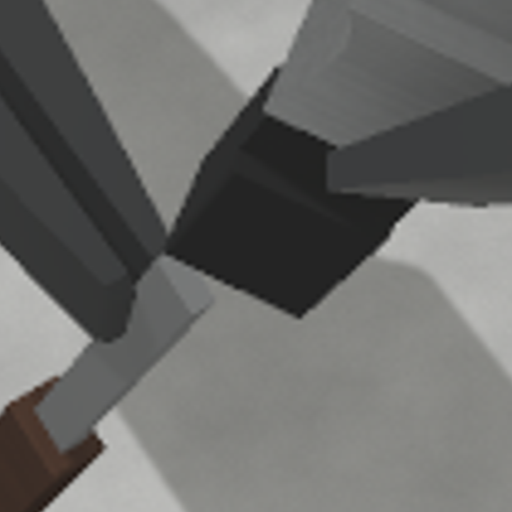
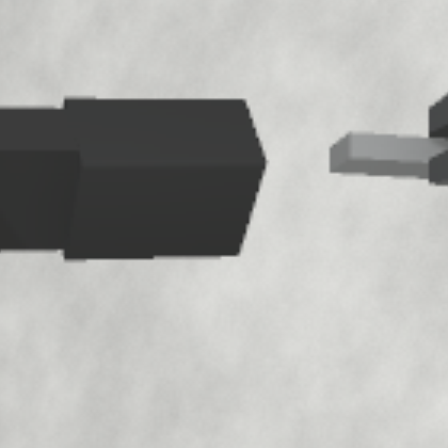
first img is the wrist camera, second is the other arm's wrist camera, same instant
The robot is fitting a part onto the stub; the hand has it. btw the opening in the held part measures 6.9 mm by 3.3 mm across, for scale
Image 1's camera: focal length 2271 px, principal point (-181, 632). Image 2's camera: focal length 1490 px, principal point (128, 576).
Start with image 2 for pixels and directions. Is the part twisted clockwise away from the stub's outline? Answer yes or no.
No

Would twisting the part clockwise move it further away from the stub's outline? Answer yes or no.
No

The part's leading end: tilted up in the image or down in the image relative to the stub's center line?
Up

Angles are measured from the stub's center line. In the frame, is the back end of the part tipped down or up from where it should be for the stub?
down

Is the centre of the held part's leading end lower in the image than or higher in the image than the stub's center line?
Lower

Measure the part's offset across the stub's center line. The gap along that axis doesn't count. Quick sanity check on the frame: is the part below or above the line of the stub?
Below

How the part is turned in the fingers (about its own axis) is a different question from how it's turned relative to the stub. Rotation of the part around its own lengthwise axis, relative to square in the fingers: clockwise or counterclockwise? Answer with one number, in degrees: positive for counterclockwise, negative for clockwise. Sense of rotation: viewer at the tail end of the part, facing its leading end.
-24

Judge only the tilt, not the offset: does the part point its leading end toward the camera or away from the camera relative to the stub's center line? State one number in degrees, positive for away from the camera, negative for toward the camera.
2

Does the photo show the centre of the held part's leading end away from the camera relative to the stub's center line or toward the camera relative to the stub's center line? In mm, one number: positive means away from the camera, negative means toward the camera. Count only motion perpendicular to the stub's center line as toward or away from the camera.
0.1

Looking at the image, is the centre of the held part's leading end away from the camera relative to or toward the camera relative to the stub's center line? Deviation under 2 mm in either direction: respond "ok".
ok

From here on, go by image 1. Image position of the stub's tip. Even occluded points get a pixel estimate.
(186, 279)

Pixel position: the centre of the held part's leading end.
(252, 238)

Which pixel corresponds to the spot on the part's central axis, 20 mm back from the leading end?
(329, 156)

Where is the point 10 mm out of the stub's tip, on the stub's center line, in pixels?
(212, 250)

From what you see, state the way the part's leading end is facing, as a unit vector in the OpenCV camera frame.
[-0.13, 0.18, 0.98]

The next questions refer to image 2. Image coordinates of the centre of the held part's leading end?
(242, 179)

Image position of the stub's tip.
(339, 152)

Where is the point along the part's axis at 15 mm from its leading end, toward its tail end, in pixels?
(115, 180)

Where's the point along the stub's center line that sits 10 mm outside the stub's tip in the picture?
(256, 147)

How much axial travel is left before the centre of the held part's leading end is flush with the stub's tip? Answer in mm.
11.4 mm

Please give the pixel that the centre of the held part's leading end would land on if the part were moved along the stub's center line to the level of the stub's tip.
(336, 184)

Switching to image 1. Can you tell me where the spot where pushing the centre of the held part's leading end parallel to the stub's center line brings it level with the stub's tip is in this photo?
(221, 272)

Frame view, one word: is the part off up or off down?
up
